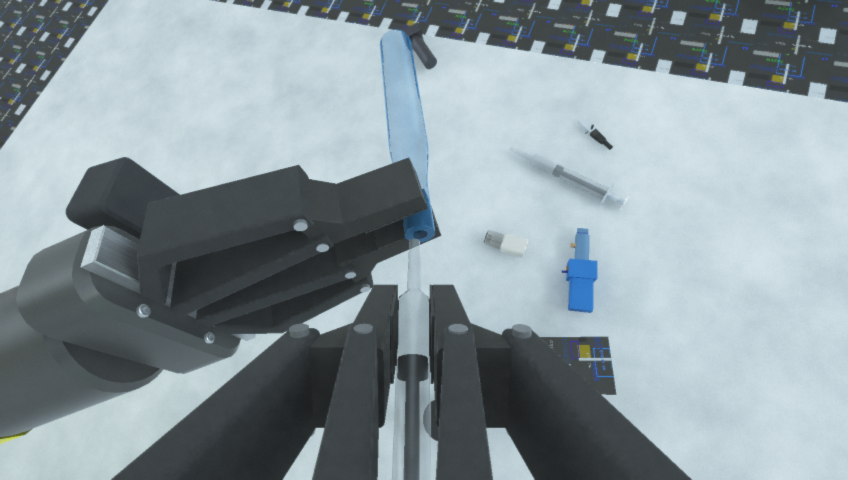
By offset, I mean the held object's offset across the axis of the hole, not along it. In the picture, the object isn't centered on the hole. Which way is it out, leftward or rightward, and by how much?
Leftward, 2.4 mm
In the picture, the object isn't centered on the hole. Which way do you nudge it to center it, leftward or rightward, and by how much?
Rightward, 2.4 mm
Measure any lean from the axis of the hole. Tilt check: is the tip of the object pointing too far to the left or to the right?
right
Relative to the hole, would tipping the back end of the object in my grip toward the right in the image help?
Yes
